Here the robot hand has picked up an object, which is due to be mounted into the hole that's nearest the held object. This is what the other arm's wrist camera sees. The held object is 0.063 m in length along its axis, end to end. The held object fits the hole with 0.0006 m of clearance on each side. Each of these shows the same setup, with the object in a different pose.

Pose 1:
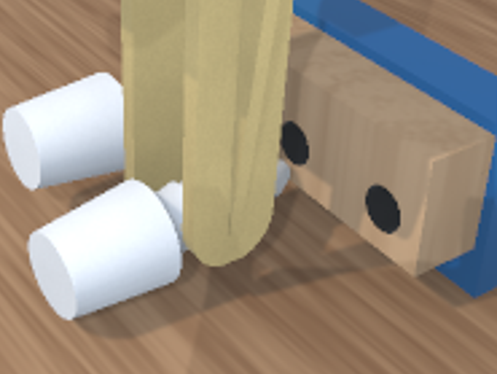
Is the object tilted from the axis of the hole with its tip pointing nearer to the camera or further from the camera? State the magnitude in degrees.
0°

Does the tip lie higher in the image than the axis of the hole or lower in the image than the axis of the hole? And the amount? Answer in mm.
Lower, 5 mm

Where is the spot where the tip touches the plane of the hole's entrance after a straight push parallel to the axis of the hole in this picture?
(292, 166)

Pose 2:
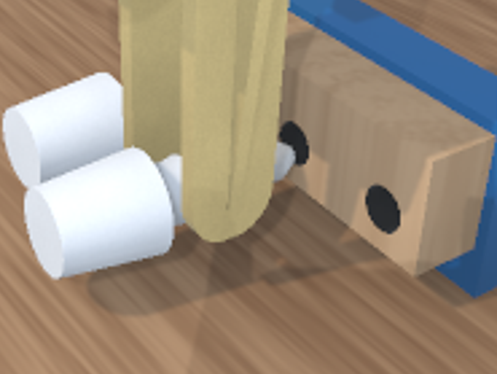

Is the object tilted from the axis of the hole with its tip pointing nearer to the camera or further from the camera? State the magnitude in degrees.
Nearer, 2°

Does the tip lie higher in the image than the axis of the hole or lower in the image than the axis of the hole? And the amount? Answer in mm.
Lower, 2 mm

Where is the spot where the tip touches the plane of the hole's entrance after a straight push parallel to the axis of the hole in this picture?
(293, 153)

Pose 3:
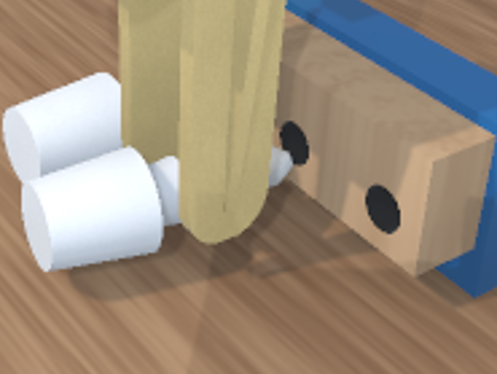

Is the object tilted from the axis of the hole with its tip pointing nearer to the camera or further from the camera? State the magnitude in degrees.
Nearer, 5°

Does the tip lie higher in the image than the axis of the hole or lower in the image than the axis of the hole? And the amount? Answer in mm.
Lower, 3 mm

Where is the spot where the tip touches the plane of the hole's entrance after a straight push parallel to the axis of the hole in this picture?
(288, 160)

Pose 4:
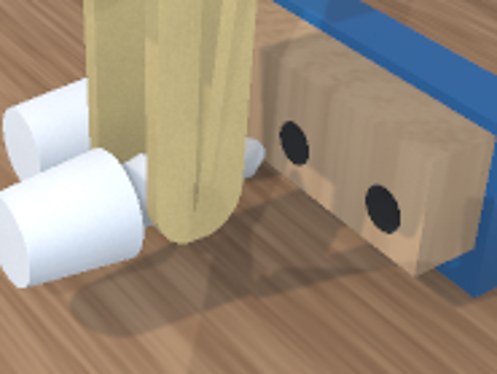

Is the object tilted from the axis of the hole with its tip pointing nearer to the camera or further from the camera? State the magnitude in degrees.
Further, 1°

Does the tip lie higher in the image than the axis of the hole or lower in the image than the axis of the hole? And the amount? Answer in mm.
Higher, 1 mm

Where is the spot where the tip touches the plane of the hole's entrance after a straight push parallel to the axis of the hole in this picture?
(295, 137)

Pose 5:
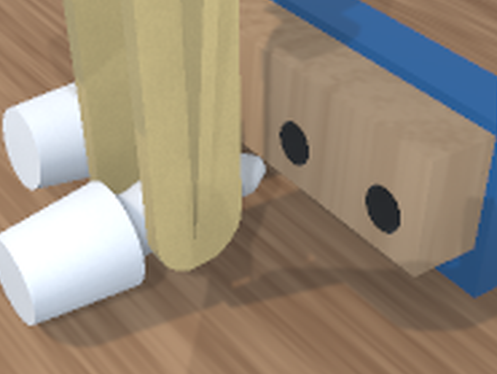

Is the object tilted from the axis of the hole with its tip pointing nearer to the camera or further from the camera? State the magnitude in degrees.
Nearer, 4°

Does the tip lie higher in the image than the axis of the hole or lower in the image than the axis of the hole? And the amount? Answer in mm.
Lower, 2 mm

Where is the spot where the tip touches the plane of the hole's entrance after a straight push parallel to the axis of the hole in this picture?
(295, 152)

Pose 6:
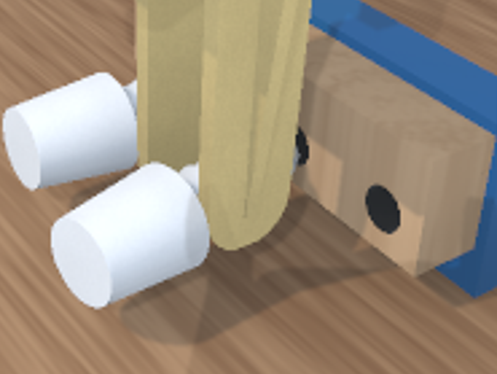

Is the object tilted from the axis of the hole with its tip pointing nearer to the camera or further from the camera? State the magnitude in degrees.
Further, 8°

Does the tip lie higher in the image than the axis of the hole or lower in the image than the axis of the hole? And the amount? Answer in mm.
Lower, 2 mm

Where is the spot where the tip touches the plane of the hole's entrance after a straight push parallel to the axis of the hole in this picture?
(293, 151)

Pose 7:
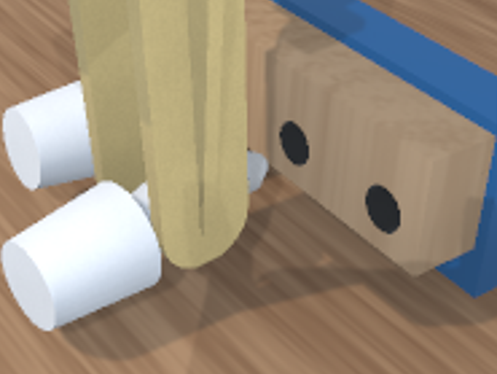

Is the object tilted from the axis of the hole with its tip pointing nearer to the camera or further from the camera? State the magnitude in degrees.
Further, 2°

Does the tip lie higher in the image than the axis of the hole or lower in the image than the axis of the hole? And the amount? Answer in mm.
Lower, 2 mm

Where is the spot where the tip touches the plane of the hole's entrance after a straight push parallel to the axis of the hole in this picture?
(295, 149)

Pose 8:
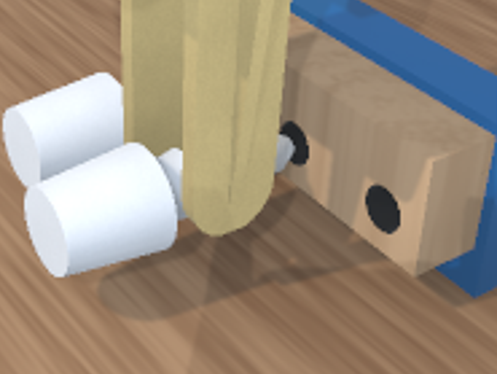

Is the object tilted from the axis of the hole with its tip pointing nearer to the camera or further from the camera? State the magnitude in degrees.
0°

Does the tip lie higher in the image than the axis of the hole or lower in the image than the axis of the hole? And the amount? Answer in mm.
0 mm

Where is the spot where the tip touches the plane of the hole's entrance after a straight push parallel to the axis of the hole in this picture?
(294, 143)
